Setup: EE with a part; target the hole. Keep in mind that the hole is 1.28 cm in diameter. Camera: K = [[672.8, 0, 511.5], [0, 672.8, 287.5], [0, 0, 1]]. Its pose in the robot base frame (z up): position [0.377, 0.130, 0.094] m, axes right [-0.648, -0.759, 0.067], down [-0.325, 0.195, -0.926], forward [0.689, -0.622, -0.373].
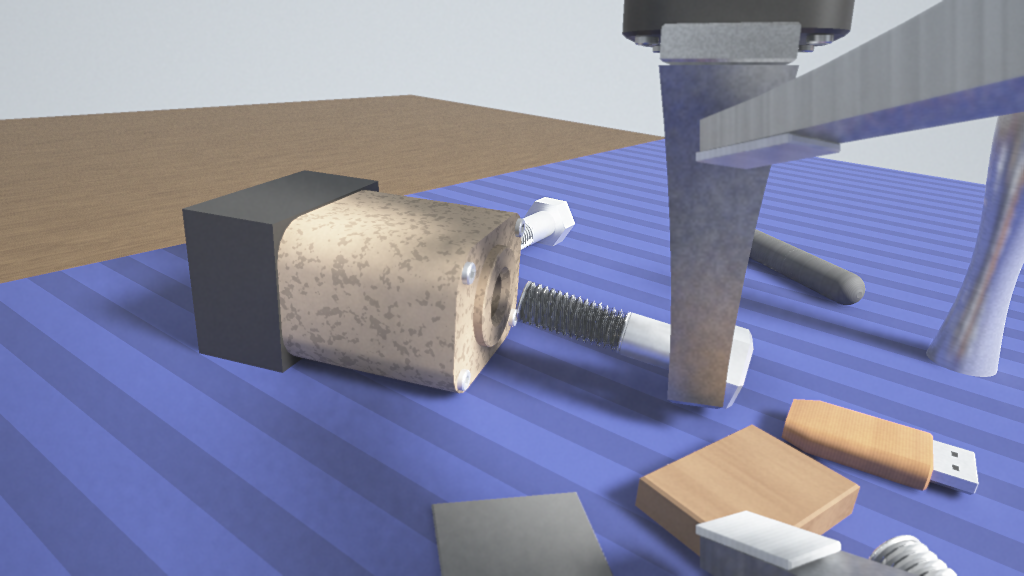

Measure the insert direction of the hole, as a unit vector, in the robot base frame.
[0.85, 0.53, 0.00]

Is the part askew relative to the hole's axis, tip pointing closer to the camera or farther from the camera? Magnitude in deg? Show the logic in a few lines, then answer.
If it were straight, the part would be seen about 76° from end-on
It's seen about 80° from end-on
Its rear end leans 80 - 76 = 4° farther from the camera, so its tip points closer to the camera
=> Closer, 4°

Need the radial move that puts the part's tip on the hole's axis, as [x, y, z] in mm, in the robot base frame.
[-0.9, 1.4, 0.7]

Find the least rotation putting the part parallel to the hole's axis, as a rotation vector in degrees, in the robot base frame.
[-4, 7, 0]

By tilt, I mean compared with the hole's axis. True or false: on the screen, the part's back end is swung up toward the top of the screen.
False
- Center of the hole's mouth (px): (500, 296)
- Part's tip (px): (522, 300)
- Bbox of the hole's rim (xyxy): [493, 274, 508, 319]
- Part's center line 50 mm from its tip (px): (702, 357)
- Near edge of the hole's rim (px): (494, 295)
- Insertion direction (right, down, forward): [-0.95, -0.17, 0.26]
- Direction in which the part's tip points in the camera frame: [-0.93, -0.29, 0.20]

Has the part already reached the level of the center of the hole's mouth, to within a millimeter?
No
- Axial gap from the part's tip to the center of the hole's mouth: 5.9 mm
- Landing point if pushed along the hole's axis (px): (502, 297)
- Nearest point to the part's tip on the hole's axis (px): (521, 300)
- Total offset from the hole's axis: 1.8 mm
